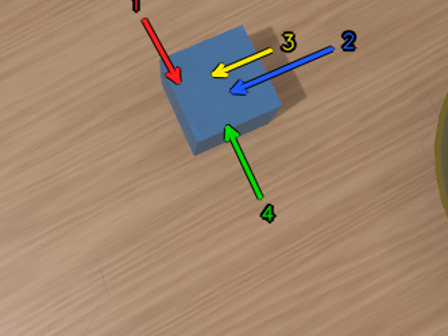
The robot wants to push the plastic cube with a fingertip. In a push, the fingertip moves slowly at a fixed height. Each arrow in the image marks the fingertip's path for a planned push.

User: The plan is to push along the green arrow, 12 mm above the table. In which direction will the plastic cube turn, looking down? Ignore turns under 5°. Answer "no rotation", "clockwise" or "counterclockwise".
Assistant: no rotation
